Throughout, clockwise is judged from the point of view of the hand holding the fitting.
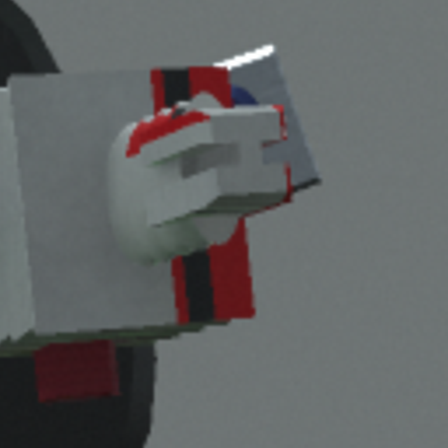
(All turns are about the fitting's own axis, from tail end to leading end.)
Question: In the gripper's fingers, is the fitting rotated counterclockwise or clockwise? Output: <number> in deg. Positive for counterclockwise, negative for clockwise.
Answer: 15
